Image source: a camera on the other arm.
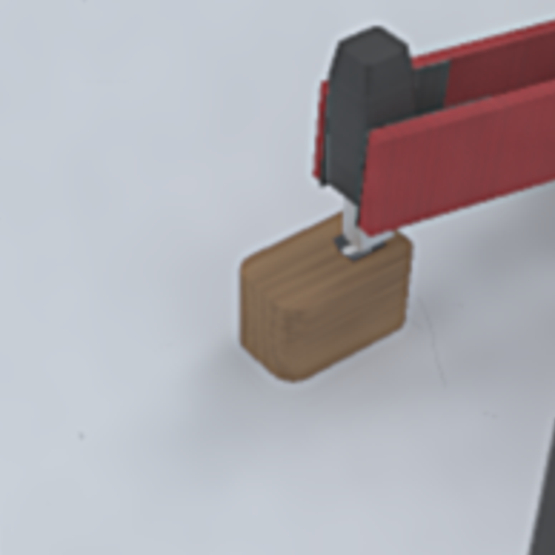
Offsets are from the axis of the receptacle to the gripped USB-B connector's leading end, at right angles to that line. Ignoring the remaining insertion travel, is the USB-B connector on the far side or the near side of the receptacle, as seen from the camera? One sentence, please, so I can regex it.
It is on the near side.
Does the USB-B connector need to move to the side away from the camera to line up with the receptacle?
Yes
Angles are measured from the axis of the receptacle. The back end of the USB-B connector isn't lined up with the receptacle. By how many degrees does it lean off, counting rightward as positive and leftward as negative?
-2.1°
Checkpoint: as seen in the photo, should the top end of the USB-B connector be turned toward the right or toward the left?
right
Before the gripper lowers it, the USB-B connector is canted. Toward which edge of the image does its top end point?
Left
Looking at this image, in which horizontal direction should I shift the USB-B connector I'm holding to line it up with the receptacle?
To the left.
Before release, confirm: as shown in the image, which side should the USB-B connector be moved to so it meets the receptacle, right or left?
Left
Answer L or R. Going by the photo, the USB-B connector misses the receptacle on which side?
R
